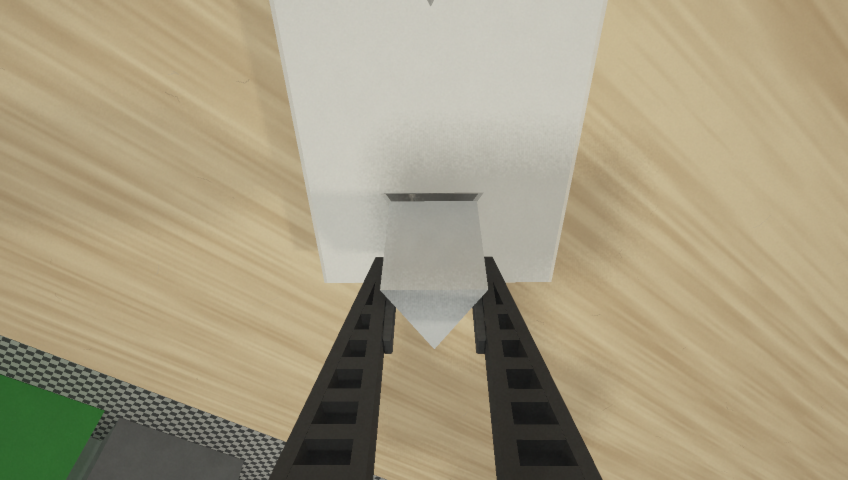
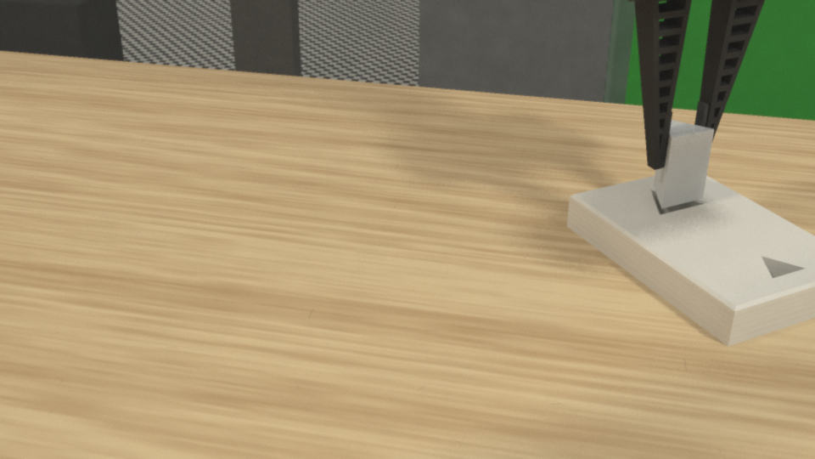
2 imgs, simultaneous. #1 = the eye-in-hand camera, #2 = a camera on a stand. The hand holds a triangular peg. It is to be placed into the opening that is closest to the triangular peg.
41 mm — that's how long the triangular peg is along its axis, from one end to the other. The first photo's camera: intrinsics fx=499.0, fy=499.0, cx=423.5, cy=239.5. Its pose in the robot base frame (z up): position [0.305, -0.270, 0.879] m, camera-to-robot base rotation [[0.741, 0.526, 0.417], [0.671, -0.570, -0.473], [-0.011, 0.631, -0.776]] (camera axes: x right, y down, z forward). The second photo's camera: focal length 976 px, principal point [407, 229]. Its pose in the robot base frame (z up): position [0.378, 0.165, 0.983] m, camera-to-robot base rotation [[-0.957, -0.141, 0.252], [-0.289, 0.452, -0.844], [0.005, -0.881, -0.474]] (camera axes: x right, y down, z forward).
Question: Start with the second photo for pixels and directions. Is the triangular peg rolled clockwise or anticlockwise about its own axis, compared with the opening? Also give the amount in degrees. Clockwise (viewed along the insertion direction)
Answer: 0 degrees

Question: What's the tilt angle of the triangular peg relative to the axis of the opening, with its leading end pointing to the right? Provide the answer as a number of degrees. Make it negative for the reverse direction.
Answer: 0
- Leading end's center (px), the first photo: [433, 221]
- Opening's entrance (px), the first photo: [432, 217]
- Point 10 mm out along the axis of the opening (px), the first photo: [432, 235]
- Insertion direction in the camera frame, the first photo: [0.01, -0.63, 0.78]
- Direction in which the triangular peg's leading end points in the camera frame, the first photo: [0.01, -0.63, 0.77]
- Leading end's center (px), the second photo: [672, 197]
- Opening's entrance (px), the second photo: [672, 201]
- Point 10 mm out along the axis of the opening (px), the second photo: [674, 185]
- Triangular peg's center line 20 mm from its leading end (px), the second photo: [677, 164]
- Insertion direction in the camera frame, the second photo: [-0.01, 0.88, 0.47]
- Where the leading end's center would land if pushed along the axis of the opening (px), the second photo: [672, 201]
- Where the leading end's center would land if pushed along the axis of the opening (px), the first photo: [433, 216]

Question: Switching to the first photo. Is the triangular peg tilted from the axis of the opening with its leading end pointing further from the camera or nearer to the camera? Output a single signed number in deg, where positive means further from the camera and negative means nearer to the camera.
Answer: 0
